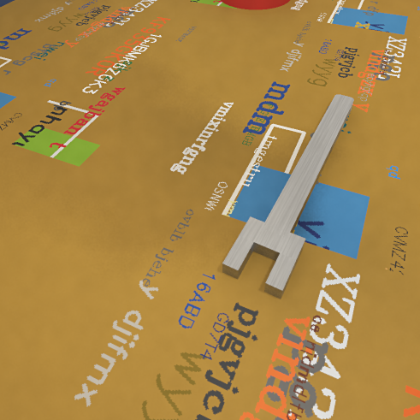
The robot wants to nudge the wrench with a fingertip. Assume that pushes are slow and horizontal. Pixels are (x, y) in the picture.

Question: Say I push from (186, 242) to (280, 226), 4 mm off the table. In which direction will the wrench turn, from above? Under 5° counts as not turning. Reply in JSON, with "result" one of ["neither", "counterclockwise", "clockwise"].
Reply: {"result": "counterclockwise"}

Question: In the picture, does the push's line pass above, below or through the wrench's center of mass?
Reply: Below it

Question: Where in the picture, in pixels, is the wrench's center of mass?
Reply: (303, 178)

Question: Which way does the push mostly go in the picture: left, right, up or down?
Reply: right
